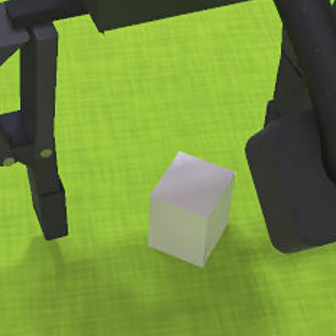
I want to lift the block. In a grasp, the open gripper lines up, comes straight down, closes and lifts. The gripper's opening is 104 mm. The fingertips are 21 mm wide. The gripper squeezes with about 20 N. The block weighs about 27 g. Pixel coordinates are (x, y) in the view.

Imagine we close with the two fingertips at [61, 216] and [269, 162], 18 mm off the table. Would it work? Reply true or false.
false
